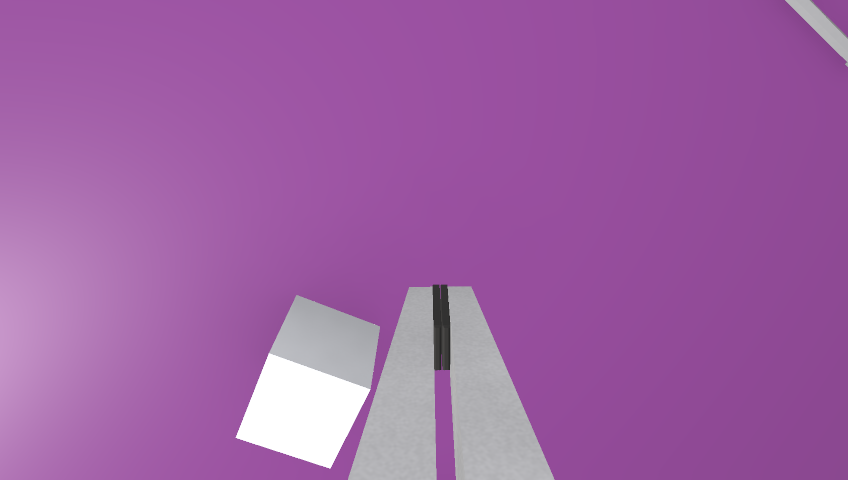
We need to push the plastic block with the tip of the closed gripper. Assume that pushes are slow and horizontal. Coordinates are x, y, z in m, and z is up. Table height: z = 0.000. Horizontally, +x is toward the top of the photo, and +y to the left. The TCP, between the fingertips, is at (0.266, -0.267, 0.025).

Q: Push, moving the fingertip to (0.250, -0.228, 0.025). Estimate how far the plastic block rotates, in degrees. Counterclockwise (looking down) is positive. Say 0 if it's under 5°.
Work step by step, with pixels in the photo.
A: The push goes from (440, 304) to (292, 357).
In the photo, it goes mostly left.
The center of mass is at (312, 378). Projected to the push's height, it's at (305, 401).
The push's line passes above the center of mass.
Pushing left, above the center of mass, turns it counterclockwise.
Answer: 26
